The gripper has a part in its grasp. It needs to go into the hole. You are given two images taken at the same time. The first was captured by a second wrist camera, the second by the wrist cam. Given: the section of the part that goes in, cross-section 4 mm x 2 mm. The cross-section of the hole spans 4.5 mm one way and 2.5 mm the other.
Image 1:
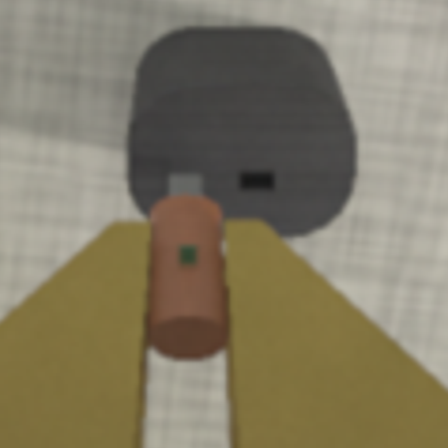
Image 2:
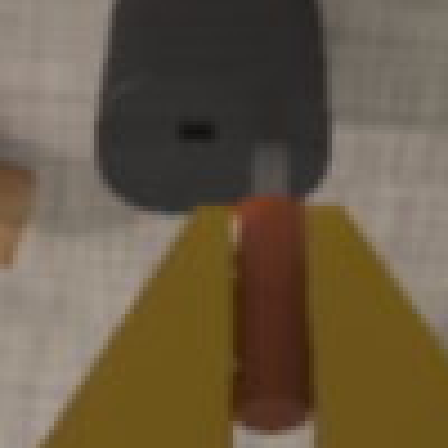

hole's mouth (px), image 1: (256, 181)
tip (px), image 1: (185, 181)
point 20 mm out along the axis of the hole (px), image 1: (265, 252)
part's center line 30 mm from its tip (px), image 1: (187, 291)
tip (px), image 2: (270, 150)
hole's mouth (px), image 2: (197, 131)
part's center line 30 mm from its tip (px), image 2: (271, 340)
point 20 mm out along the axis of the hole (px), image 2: (191, 243)
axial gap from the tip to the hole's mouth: 2.7 mm
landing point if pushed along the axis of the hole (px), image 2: (270, 137)
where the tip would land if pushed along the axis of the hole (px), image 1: (185, 173)
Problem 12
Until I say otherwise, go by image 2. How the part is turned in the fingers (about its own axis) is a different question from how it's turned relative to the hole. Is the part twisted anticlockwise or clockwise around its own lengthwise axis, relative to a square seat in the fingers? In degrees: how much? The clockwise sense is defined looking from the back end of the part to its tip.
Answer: Unclear from this view: somewhere between 6° clockwise and 25° anticlockwise. A closer look or another angle would help.
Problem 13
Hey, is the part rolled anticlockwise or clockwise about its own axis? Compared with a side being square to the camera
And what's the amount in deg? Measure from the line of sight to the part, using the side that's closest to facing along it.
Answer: Can't tell exactly from this view: probably between 33° clockwise and 7° anticlockwise. A closer look or another angle would help.
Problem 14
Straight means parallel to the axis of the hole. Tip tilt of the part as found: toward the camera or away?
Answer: As found, the tip is tilted 2° toward the camera.
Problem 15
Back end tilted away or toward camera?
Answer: away
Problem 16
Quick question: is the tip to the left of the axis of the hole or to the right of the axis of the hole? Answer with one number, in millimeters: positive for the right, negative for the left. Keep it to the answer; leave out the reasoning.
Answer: 9.0
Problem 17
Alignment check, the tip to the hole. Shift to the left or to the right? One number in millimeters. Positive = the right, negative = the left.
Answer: -9.0
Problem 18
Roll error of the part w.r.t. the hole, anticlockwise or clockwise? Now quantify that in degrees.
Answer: Unclear from this view: somewhere between 8° clockwise and 23° anticlockwise. A closer look or another angle would help.
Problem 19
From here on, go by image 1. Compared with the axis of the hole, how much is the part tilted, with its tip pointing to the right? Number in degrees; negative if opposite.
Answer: -1
